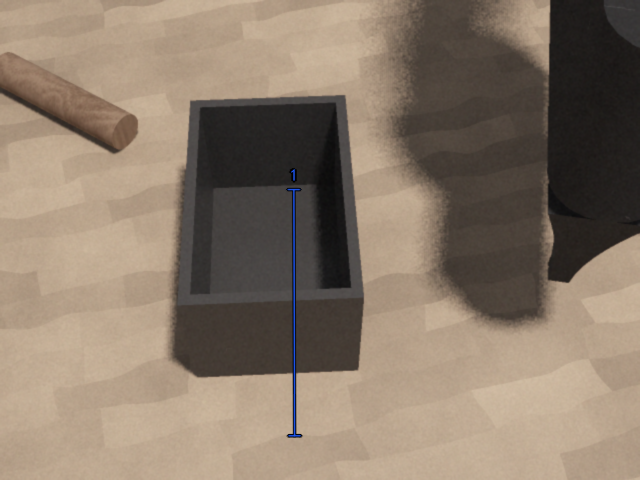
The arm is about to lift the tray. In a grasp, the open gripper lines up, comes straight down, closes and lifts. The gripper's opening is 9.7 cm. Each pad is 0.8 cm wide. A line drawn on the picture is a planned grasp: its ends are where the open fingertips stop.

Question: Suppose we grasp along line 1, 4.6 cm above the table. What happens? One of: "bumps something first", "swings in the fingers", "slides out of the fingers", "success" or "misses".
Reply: success

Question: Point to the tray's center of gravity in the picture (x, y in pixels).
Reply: [273, 240]
